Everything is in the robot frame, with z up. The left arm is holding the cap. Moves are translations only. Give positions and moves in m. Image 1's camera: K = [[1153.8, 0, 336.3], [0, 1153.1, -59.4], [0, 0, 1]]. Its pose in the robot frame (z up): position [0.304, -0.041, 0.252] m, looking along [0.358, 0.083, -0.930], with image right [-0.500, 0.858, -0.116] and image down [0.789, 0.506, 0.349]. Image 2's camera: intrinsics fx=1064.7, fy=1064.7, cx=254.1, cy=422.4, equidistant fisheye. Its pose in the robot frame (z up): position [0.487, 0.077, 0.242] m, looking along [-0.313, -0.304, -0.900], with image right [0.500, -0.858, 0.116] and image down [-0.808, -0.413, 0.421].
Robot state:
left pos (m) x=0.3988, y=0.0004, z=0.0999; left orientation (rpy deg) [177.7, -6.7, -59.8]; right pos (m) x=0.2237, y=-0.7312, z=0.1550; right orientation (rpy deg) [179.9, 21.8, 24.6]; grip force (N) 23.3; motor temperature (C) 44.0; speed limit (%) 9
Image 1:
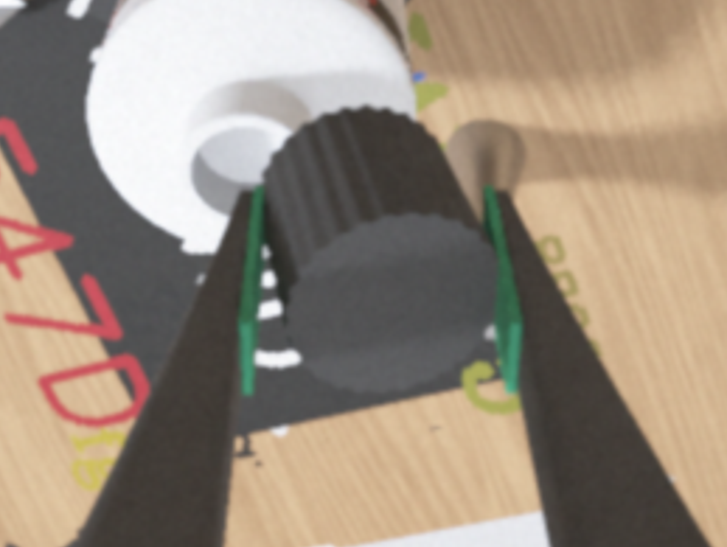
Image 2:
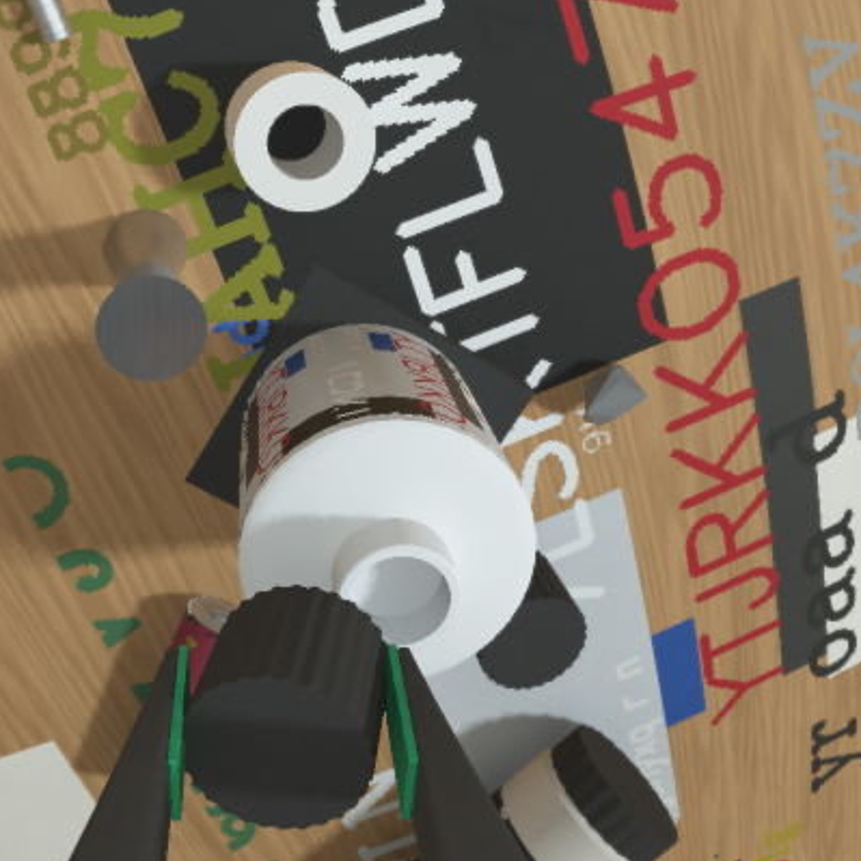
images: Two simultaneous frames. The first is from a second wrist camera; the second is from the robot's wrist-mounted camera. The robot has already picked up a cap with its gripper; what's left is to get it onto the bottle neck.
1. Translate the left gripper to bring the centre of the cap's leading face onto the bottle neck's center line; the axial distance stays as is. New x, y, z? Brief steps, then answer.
Now at x=0.3988, y=0.0004, z=0.0999
Move by x=0.0135, y=-0.0130, z=0.0018
x: 0.3988 + 0.0135 = 0.4123
y: 0.0004 - 0.0130 = -0.0126
z: 0.0999 + 0.0018 = 0.1017
Answer: x=0.4123, y=-0.0126, z=0.1017
